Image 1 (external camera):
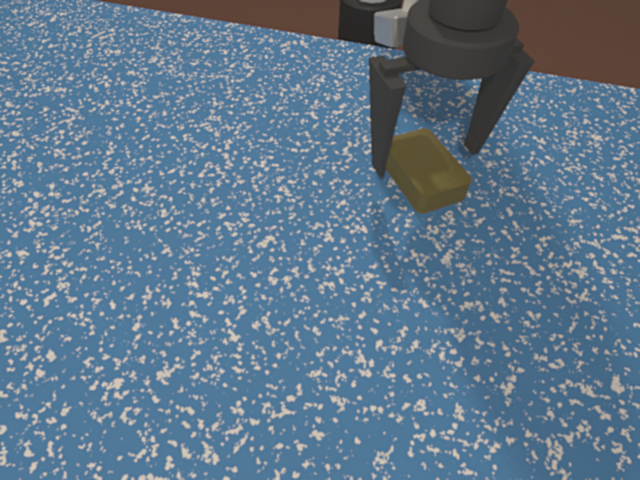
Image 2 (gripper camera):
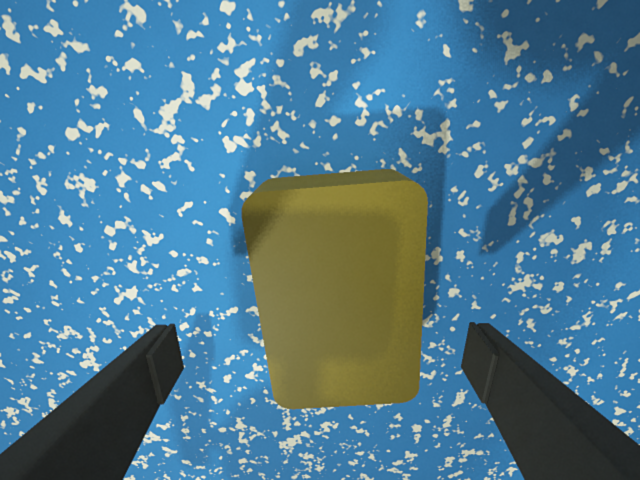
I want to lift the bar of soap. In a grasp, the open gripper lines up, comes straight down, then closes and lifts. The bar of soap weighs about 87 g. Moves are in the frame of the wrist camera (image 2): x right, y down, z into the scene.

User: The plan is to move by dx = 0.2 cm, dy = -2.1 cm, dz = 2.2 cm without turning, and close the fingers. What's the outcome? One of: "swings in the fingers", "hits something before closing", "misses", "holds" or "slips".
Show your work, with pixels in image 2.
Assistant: Open fingertips: (211, 272) and (441, 271)
Their height above the table: 0.4 cm
Way in: clear.
The fingers overlap it by 2.1 cm from their tips.
Width at the pads: 5.4 cm
Once gripped, the pads press on it head-on.
Weight: about 87 g
Center of mass: (338, 293), 0.4 cm horizontally from the middle of where it's gripped
The pads can hold that.
Answer: holds

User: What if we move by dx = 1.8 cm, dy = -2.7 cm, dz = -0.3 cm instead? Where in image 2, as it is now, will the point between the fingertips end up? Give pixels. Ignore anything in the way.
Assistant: (383, 259)
